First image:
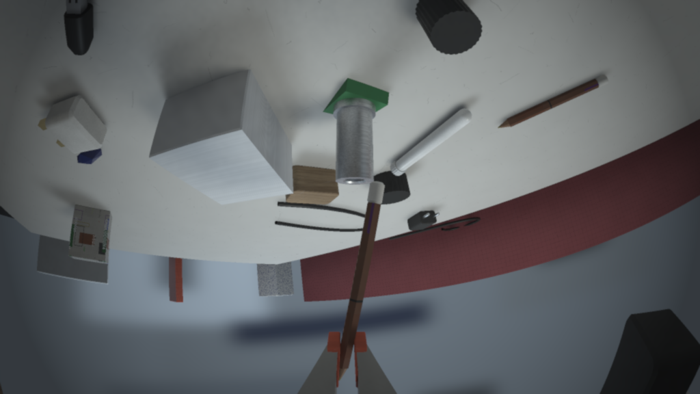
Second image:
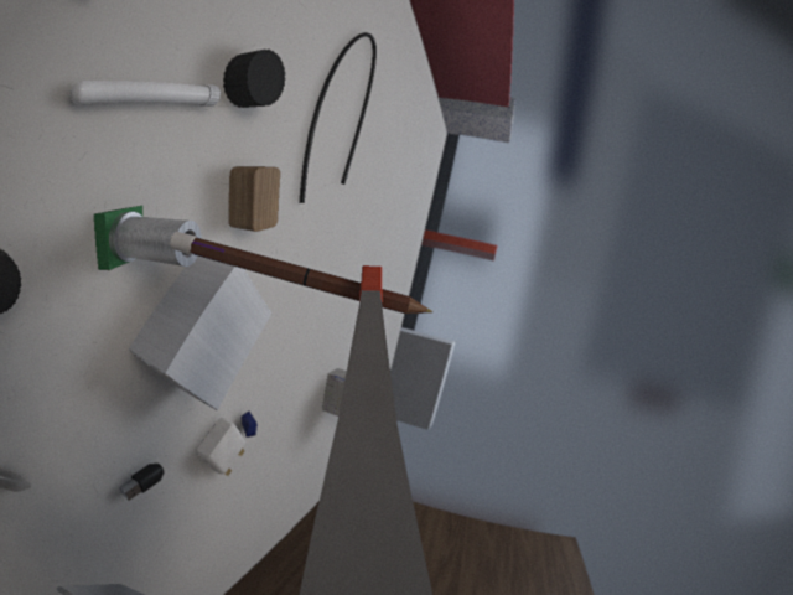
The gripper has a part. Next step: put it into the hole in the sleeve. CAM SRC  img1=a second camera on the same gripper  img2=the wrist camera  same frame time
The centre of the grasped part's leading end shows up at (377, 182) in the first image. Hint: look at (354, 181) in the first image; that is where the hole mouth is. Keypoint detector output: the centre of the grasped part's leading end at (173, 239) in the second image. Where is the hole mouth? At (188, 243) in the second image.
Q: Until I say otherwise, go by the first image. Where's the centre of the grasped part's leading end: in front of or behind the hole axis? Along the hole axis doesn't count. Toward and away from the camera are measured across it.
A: In front
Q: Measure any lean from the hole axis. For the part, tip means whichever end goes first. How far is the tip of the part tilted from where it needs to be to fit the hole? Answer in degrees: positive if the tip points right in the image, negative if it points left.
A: +10.4°
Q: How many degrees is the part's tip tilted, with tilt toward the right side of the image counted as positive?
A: 10.4°
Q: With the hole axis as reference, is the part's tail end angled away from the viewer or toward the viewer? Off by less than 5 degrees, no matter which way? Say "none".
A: none
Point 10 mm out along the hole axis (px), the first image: (354, 200)
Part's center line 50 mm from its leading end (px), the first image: (359, 283)
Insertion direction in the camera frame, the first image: [0.00, -0.99, 0.14]
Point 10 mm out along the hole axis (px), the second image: (206, 245)
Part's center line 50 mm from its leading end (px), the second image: (286, 271)
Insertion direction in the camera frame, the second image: [-0.99, -0.15, 0.02]
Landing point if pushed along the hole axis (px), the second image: (168, 239)
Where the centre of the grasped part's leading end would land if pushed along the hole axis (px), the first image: (377, 177)
